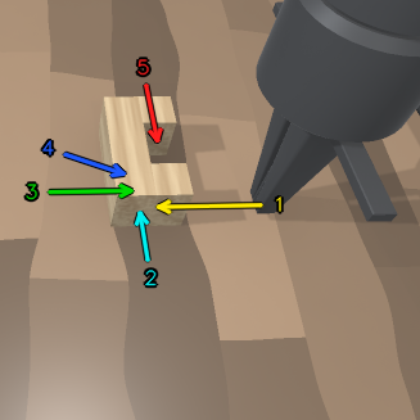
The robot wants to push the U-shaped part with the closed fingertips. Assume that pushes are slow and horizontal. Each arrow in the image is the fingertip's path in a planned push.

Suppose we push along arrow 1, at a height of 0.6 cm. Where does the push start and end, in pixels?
From (260, 205) to (158, 206)

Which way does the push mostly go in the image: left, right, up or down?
left

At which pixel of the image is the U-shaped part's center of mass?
(136, 159)

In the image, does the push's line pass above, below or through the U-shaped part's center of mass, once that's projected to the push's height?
Below it

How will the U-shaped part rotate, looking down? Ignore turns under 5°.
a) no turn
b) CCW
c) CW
c
